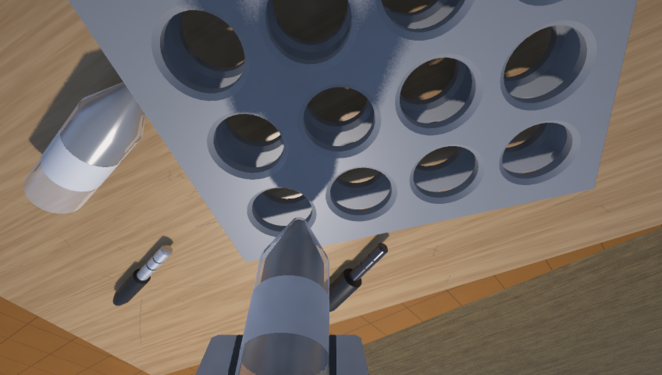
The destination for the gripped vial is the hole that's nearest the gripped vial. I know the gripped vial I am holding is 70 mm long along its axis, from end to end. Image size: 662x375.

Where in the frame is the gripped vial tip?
x=299, y=222

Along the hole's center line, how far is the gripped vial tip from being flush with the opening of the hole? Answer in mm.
6 mm

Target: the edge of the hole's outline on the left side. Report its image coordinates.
x=251, y=211

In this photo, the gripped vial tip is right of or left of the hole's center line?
Right

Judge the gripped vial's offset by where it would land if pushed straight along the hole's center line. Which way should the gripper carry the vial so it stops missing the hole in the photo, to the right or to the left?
It should carry it to the left.

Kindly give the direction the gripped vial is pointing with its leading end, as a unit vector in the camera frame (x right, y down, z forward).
[0.00, -0.58, 0.81]

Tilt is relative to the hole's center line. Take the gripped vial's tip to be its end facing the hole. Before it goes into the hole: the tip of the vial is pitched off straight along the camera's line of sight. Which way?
Away from the lens

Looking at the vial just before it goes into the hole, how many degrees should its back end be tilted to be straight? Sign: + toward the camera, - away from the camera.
-3°

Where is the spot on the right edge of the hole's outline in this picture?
x=311, y=216

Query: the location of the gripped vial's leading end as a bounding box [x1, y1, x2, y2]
[291, 217, 306, 228]

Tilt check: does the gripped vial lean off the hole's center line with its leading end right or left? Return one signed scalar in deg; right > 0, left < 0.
2

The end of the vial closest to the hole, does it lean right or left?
It leans right.

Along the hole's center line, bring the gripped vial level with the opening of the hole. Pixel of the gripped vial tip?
x=299, y=212

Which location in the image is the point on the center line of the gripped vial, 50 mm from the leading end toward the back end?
x=285, y=350

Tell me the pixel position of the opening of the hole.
x=281, y=213
